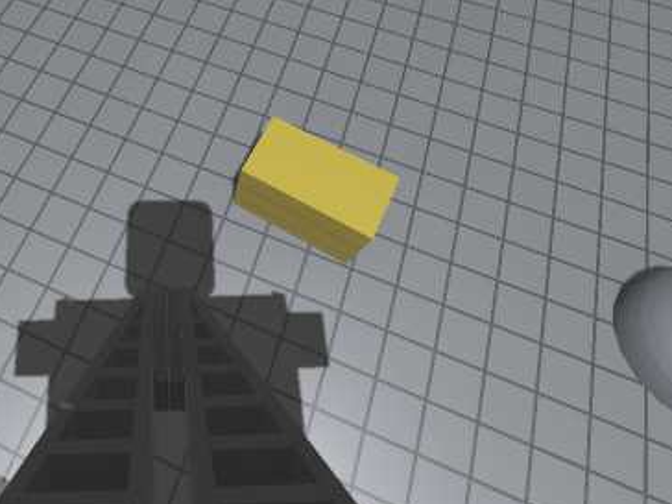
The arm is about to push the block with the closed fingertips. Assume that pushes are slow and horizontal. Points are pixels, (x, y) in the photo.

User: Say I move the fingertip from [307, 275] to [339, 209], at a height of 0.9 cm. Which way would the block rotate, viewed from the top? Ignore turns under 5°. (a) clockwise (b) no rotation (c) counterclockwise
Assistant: c
